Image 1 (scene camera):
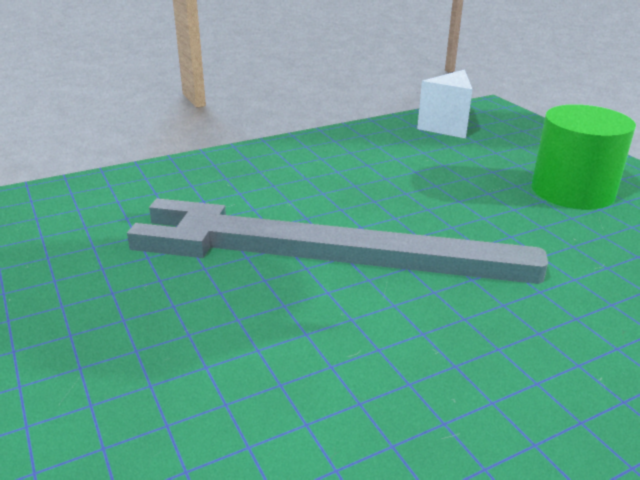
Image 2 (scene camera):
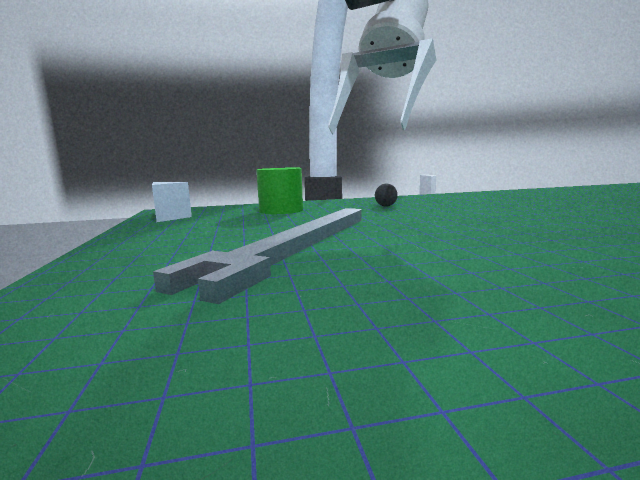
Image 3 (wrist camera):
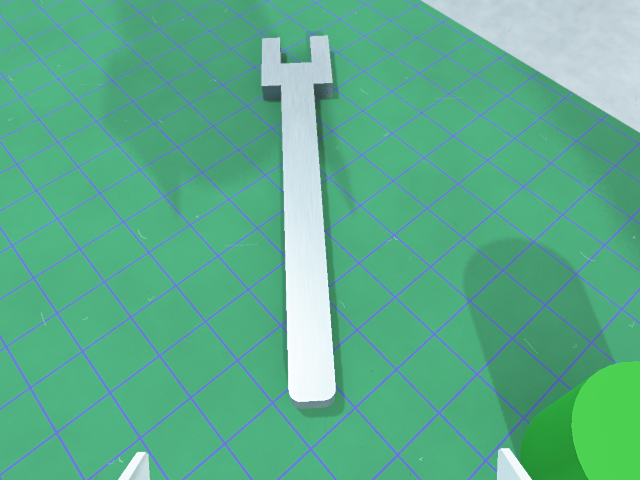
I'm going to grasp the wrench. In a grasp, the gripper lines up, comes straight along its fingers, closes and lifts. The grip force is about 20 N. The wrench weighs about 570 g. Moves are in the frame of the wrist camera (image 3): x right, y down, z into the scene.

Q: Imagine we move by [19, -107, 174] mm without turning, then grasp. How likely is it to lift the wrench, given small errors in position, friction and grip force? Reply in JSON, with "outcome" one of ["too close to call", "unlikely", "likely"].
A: {"outcome": "likely"}

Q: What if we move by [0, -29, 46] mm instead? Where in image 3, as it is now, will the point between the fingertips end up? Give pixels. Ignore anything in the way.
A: [322, 329]

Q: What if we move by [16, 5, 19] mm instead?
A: [377, 463]

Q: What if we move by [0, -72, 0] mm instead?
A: [323, 189]

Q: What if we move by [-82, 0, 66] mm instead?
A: [105, 396]
